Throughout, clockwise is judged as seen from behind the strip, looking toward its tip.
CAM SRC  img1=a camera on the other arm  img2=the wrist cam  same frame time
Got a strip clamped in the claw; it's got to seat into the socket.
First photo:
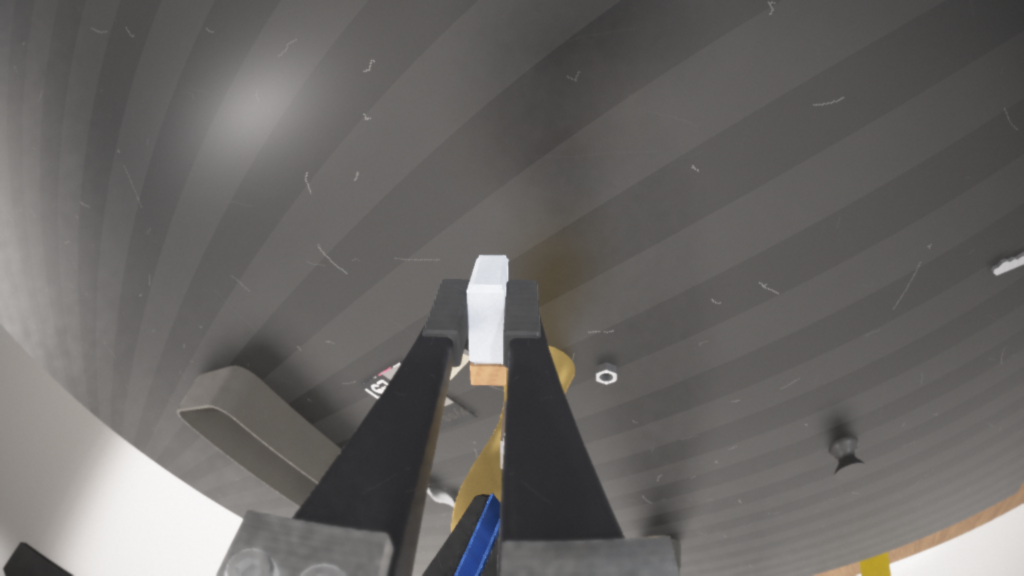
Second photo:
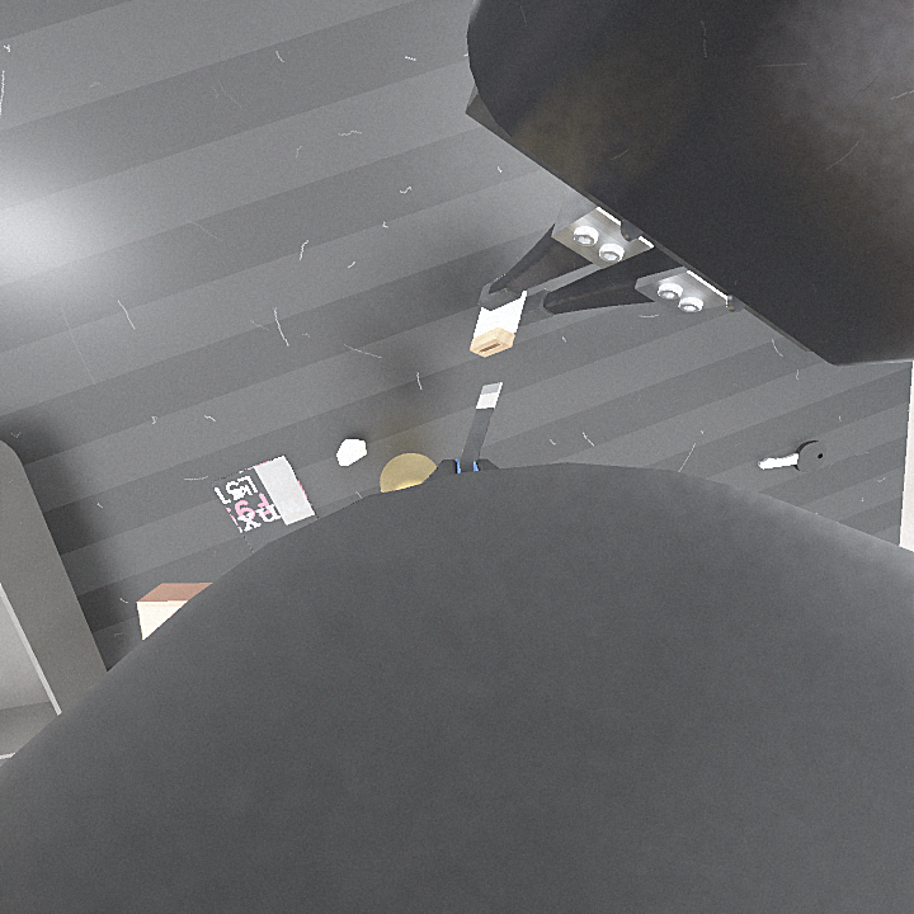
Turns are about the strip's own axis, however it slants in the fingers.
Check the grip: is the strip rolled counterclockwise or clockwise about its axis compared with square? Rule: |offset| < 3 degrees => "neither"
clockwise

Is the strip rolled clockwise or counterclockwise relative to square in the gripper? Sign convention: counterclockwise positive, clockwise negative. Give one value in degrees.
-21
